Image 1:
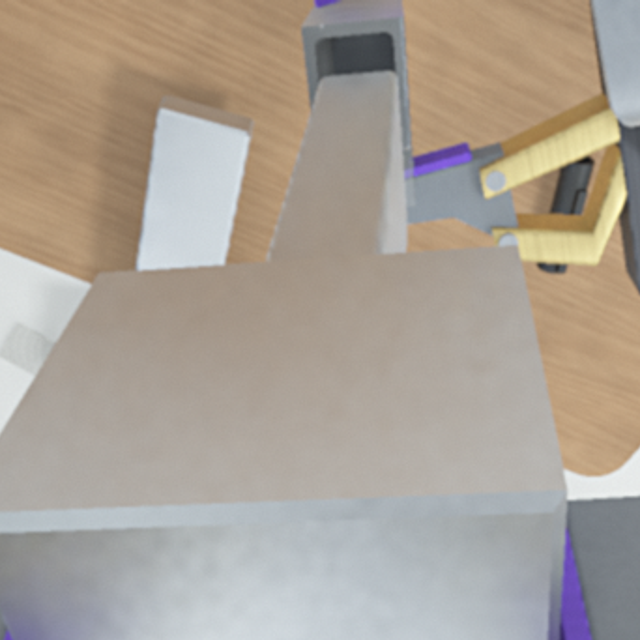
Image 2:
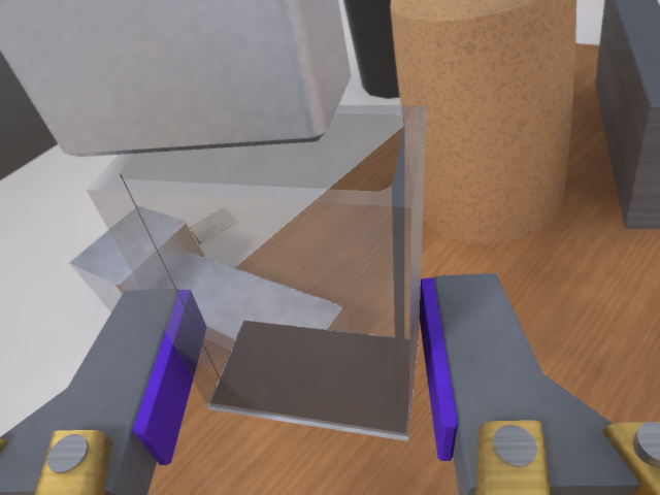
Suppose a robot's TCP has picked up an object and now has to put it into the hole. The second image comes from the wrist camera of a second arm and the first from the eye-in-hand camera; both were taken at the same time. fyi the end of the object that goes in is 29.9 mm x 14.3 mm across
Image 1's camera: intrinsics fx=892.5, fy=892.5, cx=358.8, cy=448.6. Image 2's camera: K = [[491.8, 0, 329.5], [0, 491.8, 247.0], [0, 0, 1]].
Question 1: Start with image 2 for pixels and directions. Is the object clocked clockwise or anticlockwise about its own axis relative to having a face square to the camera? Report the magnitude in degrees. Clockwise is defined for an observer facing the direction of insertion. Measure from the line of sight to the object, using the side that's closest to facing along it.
Clockwise, 32°
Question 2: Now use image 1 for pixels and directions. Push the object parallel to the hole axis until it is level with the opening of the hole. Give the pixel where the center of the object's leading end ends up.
(365, 150)
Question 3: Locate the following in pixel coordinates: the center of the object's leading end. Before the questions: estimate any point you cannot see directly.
(365, 154)
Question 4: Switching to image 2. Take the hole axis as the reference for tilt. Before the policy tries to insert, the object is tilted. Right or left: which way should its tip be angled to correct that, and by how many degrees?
Left, 4 degrees
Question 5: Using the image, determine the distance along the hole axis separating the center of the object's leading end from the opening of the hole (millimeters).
3.3 mm
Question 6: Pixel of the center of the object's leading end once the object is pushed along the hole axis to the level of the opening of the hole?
(218, 146)
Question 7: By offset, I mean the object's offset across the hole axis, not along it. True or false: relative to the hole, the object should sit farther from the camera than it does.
False
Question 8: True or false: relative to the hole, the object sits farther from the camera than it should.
True
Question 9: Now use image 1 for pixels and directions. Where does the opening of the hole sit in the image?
(361, 120)
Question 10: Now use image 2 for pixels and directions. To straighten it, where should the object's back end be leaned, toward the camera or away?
It should be leaned toward the camera.
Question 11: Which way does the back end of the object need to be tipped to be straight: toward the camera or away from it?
The back end needs to be tipped toward the camera.
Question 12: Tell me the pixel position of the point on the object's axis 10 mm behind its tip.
(174, 26)
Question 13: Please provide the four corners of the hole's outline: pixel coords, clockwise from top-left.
(171, 111), (406, 114), (390, 192), (114, 178)
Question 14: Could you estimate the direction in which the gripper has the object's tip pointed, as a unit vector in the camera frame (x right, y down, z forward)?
[0.19, 0.75, 0.64]
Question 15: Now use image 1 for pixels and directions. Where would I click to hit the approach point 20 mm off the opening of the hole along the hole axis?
(358, 146)
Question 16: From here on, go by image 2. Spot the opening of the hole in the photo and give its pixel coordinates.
(264, 145)
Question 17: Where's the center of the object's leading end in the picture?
(210, 120)
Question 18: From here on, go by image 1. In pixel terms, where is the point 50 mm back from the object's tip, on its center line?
(349, 274)
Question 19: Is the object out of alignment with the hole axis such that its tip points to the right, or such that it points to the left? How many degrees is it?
Right, 2°
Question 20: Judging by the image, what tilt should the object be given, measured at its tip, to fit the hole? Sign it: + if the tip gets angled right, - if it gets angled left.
-2°
